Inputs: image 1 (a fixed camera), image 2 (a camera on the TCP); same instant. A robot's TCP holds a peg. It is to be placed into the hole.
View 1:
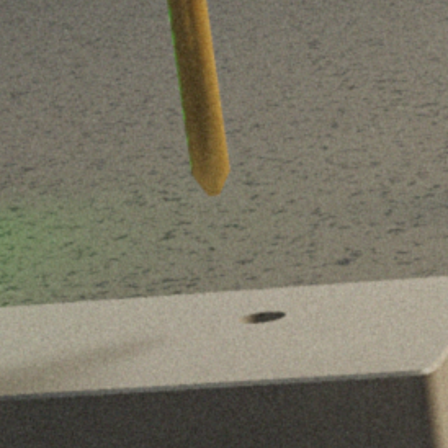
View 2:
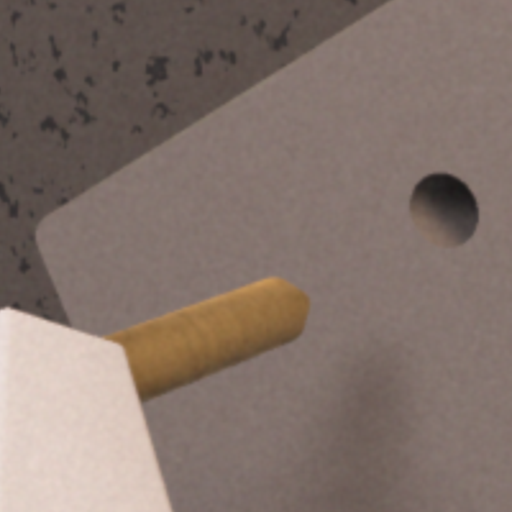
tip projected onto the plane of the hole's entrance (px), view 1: (232, 324)

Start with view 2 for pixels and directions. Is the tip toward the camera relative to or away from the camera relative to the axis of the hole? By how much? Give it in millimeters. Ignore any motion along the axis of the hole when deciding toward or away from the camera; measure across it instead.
3.6 mm away
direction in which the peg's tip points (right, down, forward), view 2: [0.71, -0.16, 0.68]
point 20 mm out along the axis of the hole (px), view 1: (243, 183)
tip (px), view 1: (213, 195)
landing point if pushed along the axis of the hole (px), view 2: (425, 253)
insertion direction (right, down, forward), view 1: [0.13, 0.97, 0.22]
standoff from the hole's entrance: 19.2 mm
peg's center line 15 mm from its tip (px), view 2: (187, 345)
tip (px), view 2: (302, 301)
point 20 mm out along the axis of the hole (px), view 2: (315, 256)

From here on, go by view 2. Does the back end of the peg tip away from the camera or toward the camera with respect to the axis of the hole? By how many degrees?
0 degrees
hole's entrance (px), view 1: (262, 317)
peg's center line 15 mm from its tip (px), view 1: (199, 92)
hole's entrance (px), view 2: (443, 210)

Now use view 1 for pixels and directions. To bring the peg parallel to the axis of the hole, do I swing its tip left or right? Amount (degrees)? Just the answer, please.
0 degrees
